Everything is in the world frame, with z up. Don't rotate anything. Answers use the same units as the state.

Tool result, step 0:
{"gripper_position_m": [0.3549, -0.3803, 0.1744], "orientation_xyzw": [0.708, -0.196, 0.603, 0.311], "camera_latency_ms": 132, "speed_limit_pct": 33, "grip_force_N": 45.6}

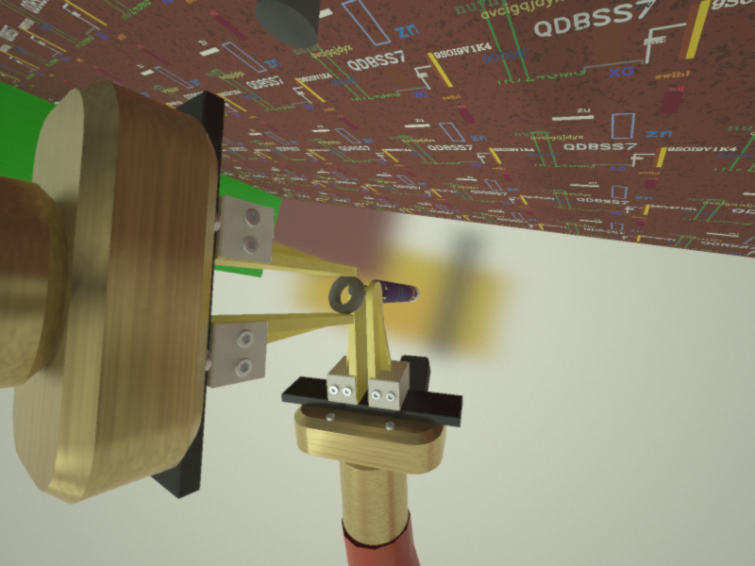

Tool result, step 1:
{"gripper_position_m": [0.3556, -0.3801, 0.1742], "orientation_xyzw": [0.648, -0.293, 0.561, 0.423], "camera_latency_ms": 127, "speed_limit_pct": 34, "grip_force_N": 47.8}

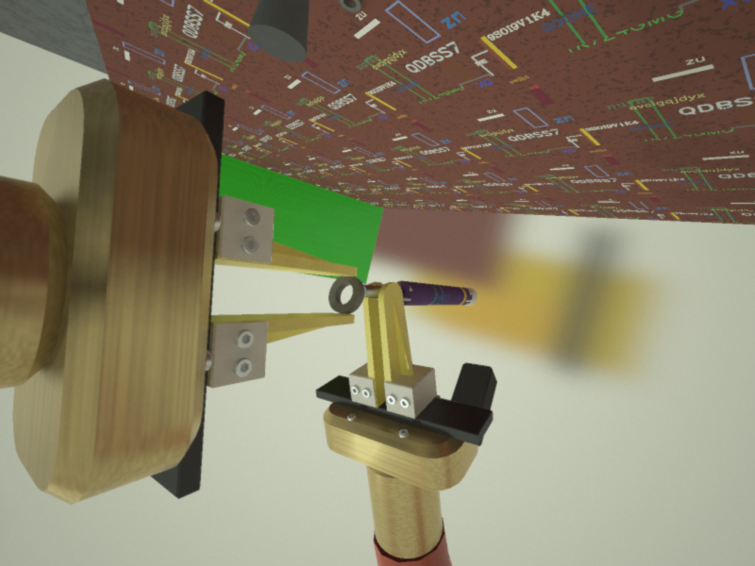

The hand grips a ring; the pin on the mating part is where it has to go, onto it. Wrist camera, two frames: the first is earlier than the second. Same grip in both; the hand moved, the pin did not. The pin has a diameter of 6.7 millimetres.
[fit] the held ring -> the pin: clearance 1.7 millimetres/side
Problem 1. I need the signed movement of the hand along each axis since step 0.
[0.0007, 0.0002, -0.0002]
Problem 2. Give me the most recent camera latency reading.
127 ms
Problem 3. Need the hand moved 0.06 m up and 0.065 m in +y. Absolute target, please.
[0.3556, -0.3151, 0.2342]
